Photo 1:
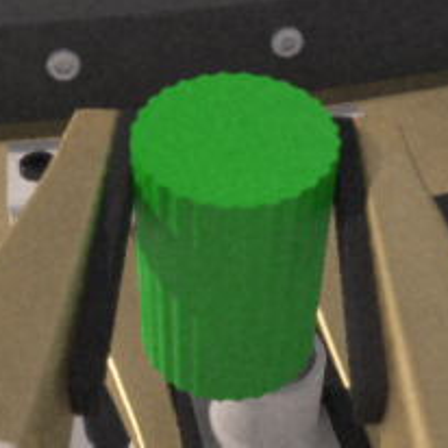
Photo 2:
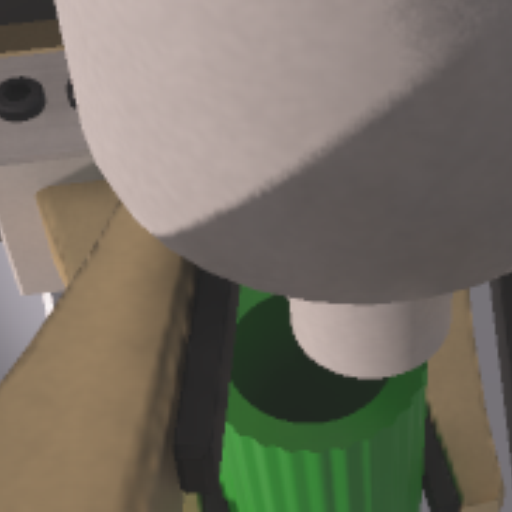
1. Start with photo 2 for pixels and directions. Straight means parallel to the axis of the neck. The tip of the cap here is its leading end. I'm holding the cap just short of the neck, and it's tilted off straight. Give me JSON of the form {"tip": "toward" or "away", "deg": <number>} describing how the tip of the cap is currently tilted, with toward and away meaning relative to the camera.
{"tip": "toward", "deg": 3}
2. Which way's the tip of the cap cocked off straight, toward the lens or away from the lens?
Toward
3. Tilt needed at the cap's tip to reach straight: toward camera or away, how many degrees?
Away, 3°
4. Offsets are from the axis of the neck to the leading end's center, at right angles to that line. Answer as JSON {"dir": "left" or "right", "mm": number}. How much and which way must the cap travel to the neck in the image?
{"dir": "right", "mm": 5}
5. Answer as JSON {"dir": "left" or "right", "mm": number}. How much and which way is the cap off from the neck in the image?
{"dir": "left", "mm": 5}
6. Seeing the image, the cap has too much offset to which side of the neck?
The left
